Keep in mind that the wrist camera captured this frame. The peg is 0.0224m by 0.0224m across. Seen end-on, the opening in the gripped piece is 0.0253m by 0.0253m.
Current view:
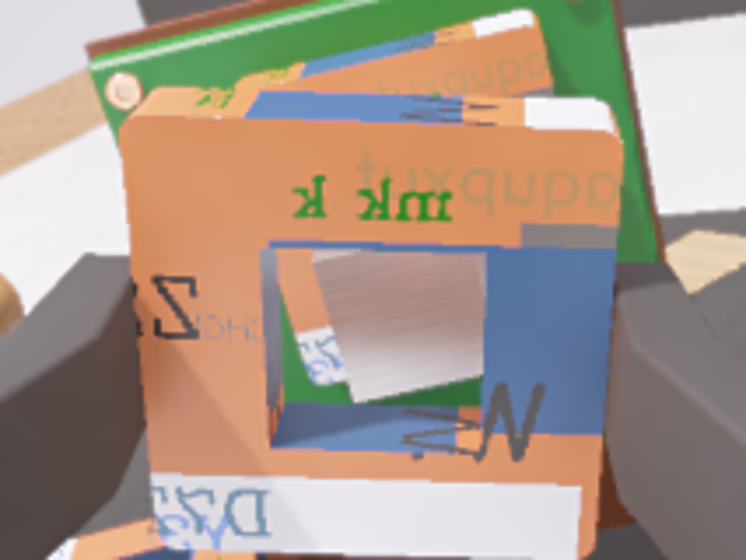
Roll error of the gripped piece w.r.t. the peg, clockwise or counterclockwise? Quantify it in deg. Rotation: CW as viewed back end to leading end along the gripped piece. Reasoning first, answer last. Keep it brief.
Across its leading end, its midline runs from (162, 306) to (601, 319)
Matched to the peg, that would run from (174, 357) to (597, 266)
So it's rolled about 15° clockwise
=> 15° clockwise
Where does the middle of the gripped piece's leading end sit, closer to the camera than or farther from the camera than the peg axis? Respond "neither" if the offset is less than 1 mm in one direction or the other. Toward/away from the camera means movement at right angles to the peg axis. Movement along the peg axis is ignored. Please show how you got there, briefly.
Leading end at (382, 313), peg at (408, 317)
Gap along the axis ≈ 24.9 mm
Pushed straight on, it lands at (391, 246)
Its miss has a component of 67.8 px closer to the camera
Scale that way ≈ 6.66 px/mm
Offset = 67.8 / 6.66 = 10.2 mm
=> Closer
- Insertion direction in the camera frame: [-0.02, -0.46, 0.89]
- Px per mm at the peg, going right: 7.0
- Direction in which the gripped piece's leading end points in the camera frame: [0.01, -0.47, 0.88]
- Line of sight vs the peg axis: 22°
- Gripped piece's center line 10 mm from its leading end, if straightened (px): (377, 344)
